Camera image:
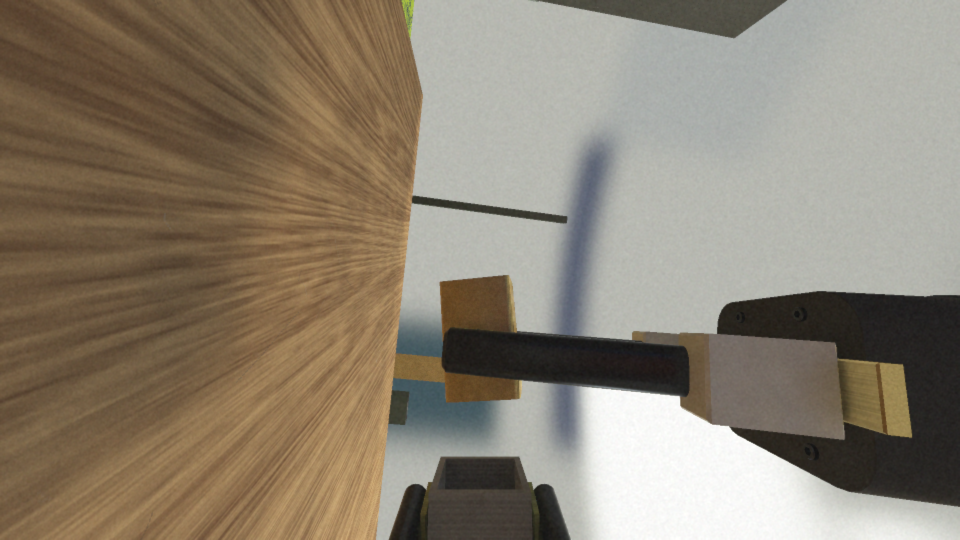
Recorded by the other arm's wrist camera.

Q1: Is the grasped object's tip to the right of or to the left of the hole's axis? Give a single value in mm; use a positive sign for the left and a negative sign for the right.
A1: -3.0
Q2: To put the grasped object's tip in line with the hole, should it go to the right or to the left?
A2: left
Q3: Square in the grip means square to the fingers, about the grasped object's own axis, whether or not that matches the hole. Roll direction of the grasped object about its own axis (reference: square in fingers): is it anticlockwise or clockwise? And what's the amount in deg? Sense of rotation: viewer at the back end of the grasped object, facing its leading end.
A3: 0°
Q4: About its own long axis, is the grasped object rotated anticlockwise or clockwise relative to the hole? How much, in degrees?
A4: clockwise, 9°
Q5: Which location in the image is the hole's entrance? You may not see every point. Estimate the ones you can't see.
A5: x=480, y=472
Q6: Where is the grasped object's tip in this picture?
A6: x=486, y=393
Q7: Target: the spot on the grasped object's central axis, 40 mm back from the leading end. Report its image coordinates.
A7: x=480, y=301
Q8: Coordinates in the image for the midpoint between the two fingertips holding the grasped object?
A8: x=457, y=346
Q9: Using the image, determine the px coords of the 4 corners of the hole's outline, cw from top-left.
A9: x=445, y=458, x=514, y=458, x=523, y=489, x=436, y=489
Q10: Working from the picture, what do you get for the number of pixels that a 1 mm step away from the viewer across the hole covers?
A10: 1.0
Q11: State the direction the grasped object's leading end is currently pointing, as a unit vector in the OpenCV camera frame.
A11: [0.08, 0.98, -0.18]
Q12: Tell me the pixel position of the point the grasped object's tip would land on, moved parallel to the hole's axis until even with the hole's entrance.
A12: x=487, y=470
